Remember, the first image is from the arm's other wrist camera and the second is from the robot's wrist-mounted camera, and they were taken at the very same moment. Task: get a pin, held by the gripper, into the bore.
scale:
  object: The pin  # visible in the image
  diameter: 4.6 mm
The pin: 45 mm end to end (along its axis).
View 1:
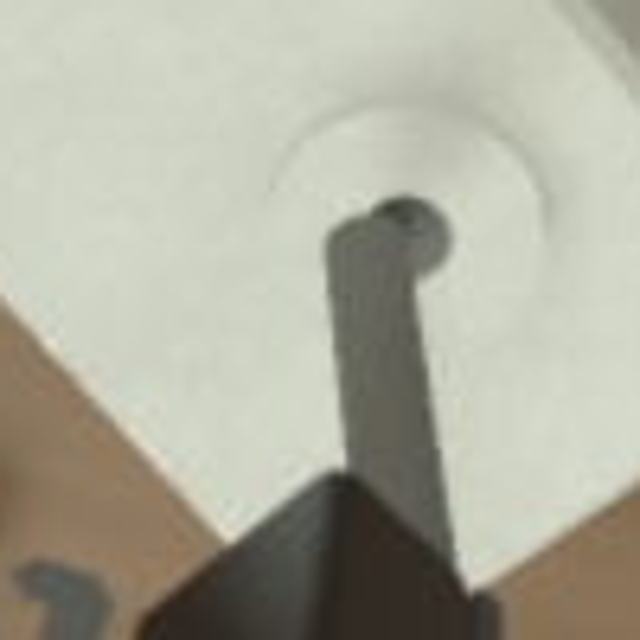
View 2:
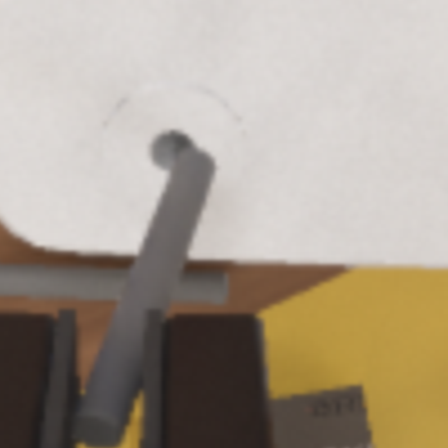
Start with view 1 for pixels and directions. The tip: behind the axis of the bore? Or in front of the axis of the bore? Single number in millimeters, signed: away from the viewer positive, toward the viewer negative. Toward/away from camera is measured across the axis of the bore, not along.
-1
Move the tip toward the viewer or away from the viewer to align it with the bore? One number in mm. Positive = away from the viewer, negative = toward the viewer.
1
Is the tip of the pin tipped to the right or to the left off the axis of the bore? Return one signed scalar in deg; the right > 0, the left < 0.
-9
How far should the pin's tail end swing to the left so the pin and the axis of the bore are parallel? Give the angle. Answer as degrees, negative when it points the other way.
9
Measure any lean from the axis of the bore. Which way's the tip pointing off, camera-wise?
Toward the camera.
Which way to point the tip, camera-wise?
Away from the camera.
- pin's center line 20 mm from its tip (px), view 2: [158, 267]
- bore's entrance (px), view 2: [173, 151]
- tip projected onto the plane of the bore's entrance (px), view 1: [370, 212]
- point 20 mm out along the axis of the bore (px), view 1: [380, 433]
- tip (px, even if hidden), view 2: [195, 164]
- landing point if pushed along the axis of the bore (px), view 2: [195, 148]
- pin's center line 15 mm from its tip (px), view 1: [388, 420]
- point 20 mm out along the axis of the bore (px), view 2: [172, 247]
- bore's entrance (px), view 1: [405, 238]
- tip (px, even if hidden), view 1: [365, 244]
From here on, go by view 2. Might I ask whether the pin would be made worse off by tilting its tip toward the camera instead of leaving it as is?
Yes
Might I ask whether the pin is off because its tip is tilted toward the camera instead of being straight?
Yes
